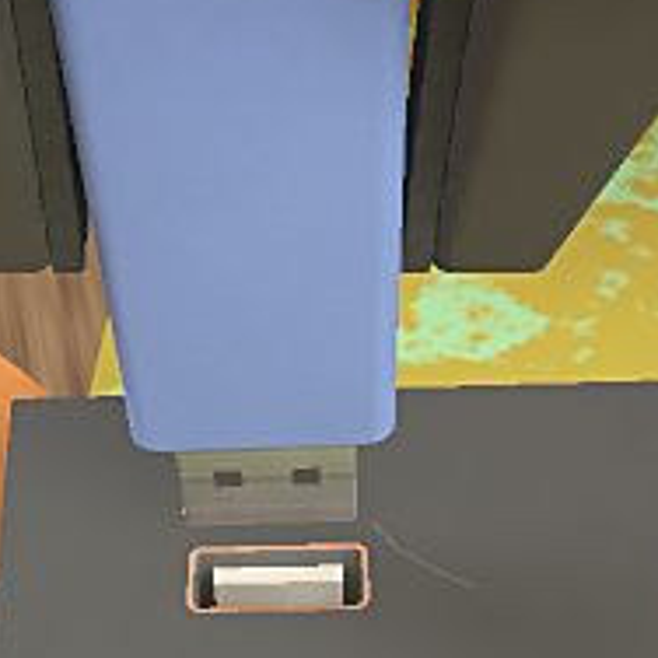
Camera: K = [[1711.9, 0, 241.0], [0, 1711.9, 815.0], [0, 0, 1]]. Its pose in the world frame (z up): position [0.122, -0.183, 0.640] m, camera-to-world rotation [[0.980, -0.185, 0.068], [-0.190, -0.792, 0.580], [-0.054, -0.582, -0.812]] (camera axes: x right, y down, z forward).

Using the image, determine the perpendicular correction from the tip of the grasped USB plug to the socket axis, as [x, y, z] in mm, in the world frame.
[-0.2, -2.3, -0.3]
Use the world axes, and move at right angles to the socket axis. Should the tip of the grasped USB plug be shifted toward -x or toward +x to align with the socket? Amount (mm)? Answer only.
0 mm
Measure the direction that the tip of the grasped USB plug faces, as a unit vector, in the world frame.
[0.04, 0.19, -0.98]
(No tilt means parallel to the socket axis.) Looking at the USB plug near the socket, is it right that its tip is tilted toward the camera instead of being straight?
No
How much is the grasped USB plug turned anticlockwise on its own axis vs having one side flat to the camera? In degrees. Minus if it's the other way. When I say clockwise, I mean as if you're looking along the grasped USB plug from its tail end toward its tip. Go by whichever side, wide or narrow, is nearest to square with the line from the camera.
-3
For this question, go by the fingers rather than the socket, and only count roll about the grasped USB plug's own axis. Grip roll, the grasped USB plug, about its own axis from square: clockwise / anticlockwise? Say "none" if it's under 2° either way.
none
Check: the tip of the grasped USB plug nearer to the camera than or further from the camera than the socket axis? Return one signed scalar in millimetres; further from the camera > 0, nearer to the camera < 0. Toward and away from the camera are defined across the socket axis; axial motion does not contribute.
2
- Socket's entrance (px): (278, 578)
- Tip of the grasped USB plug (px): (271, 499)
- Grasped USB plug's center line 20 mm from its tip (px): (256, 306)
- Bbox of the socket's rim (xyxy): [192, 548, 364, 608]
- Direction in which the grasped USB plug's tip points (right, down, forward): [0.06, 0.42, 0.91]
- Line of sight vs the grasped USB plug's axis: 35°
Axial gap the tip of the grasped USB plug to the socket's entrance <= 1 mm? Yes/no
No
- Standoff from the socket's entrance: 6 mm
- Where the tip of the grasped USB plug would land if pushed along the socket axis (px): (274, 552)
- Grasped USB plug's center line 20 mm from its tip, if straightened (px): (257, 295)
